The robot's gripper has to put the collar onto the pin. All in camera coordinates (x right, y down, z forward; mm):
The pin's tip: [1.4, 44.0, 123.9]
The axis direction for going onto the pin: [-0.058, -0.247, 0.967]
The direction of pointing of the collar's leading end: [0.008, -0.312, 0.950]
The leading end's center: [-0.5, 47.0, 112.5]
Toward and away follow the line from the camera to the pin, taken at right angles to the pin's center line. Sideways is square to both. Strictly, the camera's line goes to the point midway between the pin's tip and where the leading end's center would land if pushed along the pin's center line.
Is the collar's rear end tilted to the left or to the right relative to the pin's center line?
left
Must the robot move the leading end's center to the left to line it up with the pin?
no
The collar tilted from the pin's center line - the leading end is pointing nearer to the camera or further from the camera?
nearer
